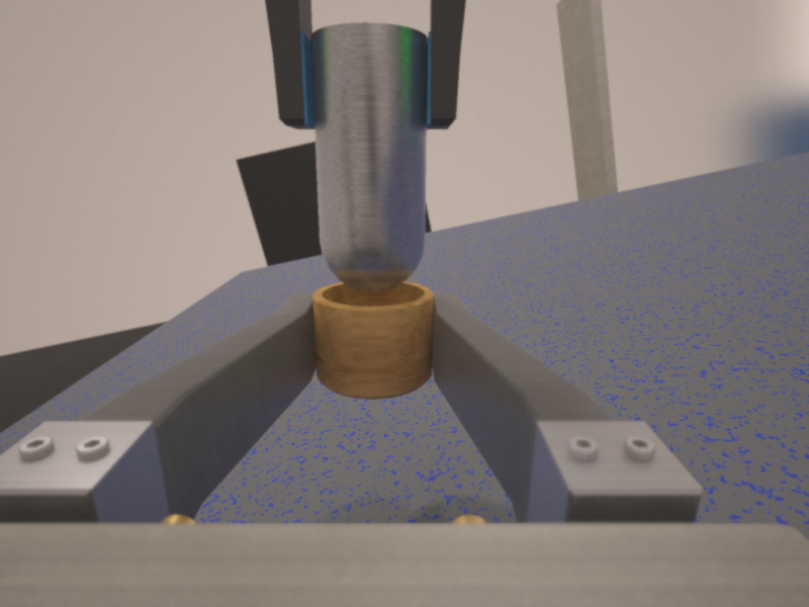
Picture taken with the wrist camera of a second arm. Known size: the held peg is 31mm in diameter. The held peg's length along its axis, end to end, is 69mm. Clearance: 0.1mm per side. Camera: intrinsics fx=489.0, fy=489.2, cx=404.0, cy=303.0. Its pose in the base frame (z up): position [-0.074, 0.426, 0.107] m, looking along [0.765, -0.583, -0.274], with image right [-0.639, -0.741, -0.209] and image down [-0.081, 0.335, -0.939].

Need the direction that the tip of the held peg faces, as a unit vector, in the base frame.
[0.13, 0.17, -0.98]
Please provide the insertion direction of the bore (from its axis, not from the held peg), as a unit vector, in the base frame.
[0.12, 0.17, -0.98]
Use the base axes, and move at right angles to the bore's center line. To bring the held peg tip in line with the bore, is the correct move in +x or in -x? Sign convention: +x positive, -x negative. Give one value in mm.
0.0
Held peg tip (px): (373, 290)
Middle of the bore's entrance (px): (373, 292)
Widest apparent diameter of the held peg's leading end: 20 px
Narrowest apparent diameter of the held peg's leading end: 5 px
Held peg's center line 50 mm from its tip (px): (370, 115)
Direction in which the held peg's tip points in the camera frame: [0.00, 0.96, 0.27]
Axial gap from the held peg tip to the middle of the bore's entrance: 0.7 mm
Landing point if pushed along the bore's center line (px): (373, 292)
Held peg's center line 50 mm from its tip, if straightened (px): (370, 115)
